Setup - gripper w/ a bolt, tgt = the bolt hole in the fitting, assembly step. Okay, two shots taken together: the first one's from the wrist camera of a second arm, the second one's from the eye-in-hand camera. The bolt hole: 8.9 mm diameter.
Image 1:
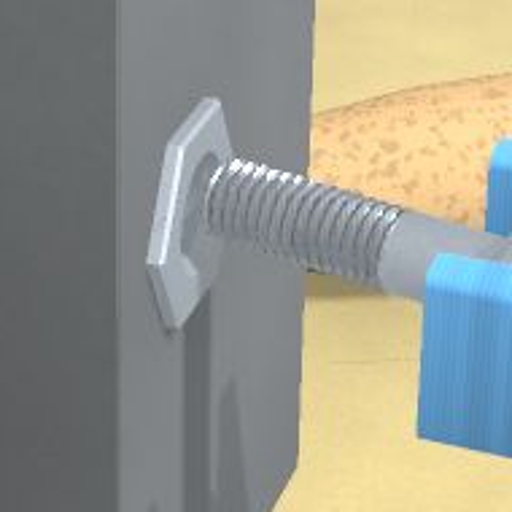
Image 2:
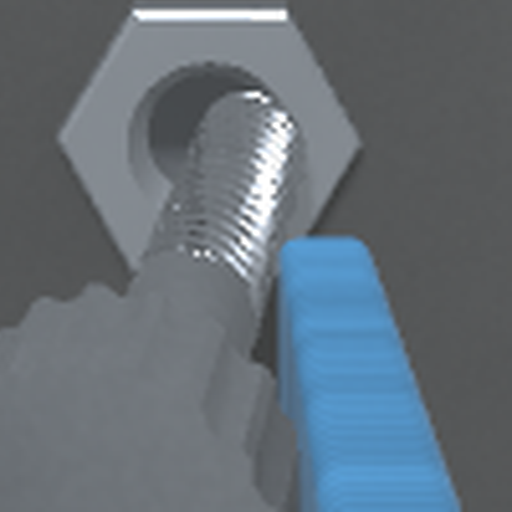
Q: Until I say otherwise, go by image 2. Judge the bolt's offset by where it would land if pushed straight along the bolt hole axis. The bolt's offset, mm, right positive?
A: 3.0 mm

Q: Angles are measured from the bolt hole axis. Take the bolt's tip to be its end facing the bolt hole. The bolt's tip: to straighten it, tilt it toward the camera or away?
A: Toward, by 2°.

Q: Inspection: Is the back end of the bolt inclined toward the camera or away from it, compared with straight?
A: The back end is inclined 2° toward the camera.

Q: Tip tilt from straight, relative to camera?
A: 2° away from the camera.

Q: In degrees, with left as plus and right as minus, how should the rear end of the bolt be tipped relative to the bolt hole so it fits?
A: -15°
